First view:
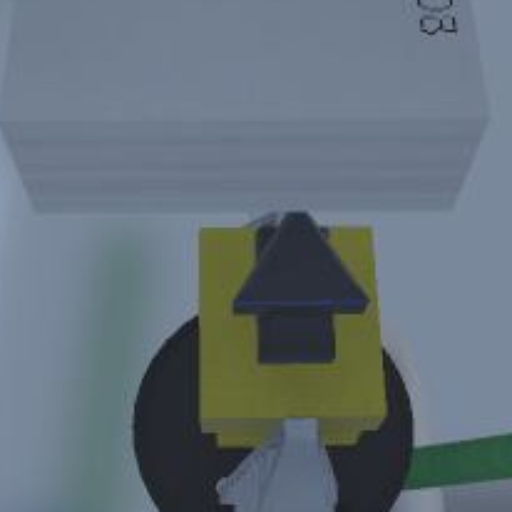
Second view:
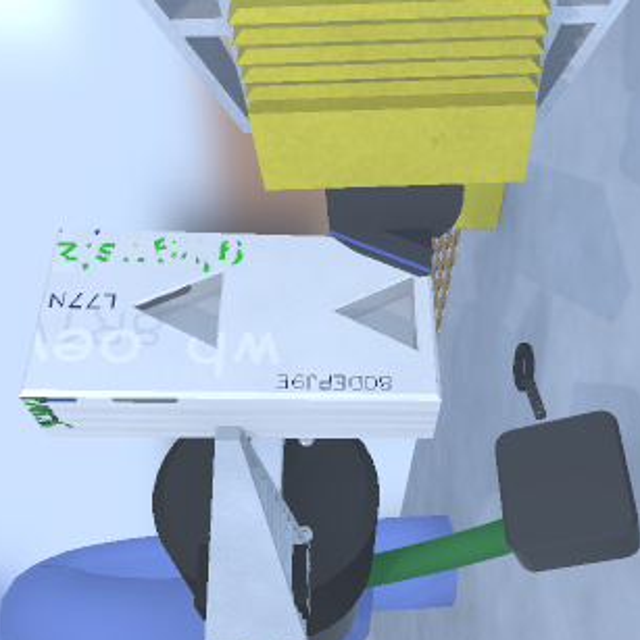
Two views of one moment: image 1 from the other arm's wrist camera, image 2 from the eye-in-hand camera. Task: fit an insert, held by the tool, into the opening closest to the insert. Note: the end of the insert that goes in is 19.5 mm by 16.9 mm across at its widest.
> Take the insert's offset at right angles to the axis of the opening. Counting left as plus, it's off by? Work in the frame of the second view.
-0.6 mm
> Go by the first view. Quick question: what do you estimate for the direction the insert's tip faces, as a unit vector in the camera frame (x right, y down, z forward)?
[0.01, -0.33, -0.94]
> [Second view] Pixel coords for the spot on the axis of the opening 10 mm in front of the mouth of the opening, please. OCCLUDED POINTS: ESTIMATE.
(391, 276)
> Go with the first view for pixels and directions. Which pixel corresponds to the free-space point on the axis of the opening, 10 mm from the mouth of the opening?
(241, 192)
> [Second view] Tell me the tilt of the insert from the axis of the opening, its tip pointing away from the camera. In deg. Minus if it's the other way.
0
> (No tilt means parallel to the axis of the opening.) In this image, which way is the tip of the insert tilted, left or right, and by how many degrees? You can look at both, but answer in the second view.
Right, 5 degrees
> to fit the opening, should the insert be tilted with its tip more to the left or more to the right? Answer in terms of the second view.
left
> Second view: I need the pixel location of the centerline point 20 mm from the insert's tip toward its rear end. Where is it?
(393, 149)
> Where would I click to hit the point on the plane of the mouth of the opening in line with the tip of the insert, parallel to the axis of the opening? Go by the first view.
(316, 138)
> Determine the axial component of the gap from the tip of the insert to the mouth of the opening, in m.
0.0253
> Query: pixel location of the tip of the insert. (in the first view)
(301, 253)
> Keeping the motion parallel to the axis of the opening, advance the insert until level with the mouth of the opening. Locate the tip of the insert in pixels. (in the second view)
(388, 341)
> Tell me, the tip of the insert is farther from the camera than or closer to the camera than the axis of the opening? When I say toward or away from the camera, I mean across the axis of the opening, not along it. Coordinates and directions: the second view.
Closer
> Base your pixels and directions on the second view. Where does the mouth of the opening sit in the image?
(388, 310)
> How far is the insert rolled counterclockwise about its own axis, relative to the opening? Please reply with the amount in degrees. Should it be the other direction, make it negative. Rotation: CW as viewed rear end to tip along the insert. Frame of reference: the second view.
-1
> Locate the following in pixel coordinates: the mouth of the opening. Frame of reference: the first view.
(241, 141)
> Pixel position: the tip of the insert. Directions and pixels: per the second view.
(396, 250)
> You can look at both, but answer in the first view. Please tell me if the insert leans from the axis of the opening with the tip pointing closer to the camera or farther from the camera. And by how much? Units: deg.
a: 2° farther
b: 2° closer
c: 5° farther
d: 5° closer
d
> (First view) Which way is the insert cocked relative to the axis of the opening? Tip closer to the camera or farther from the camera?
Closer
